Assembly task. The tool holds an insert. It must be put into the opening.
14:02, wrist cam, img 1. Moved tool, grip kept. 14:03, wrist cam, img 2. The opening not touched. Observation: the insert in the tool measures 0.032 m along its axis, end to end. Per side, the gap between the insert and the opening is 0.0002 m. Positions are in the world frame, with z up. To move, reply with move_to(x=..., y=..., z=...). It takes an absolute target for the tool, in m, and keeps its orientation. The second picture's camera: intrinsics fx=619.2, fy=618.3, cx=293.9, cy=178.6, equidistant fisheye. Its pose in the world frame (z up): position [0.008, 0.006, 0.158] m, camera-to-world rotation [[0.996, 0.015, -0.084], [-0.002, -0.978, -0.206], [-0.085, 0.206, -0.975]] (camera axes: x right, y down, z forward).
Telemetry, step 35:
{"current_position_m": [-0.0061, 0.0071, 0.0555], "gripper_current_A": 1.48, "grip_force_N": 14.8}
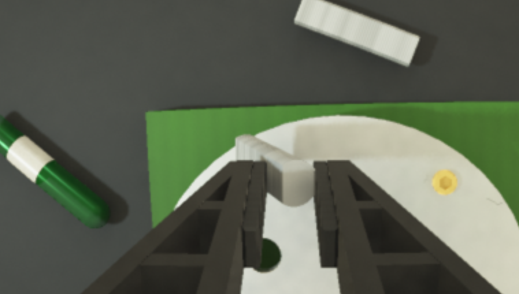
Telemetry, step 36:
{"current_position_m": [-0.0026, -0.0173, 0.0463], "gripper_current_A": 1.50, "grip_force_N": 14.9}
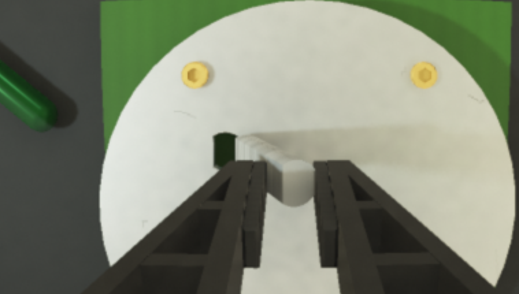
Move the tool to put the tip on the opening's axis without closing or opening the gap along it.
move_to(x=-0.0074, y=-0.0172, z=0.0467)

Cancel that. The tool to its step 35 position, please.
move_to(x=-0.0061, y=0.0071, z=0.0555)
